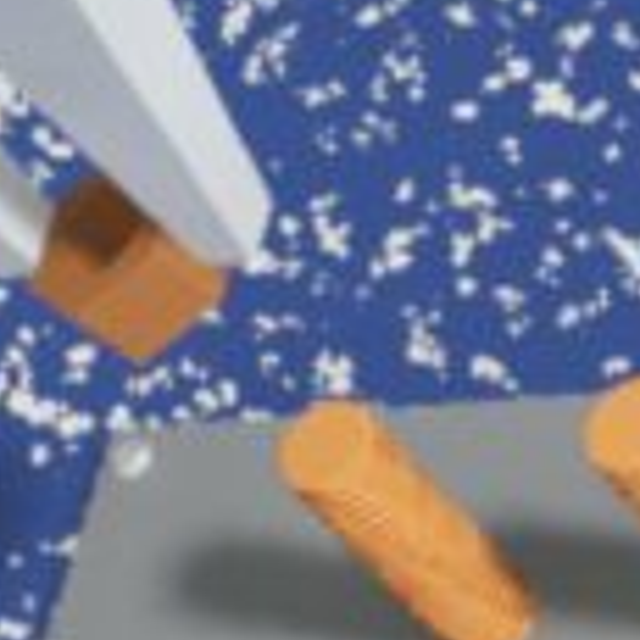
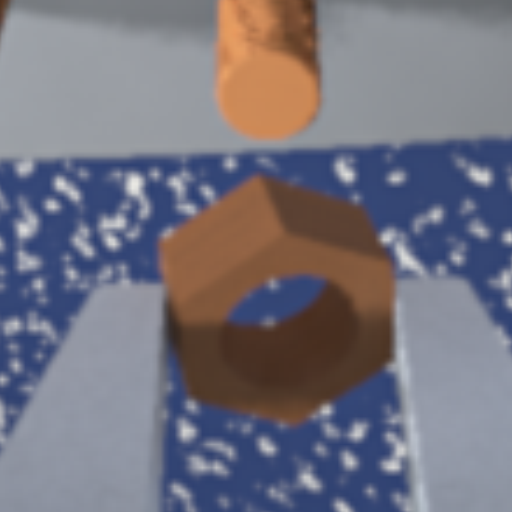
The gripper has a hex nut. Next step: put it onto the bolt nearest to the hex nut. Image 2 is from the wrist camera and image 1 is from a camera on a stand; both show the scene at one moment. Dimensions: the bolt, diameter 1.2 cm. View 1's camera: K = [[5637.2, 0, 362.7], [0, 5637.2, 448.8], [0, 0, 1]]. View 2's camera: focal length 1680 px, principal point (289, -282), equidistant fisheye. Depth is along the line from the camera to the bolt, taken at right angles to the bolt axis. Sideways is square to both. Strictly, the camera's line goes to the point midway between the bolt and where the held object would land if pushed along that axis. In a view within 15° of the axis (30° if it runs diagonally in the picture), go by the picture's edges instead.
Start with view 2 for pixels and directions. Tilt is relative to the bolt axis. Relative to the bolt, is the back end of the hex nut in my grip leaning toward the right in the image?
Yes
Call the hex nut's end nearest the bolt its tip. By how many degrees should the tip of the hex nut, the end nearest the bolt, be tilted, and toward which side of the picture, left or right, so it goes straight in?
13° to the right
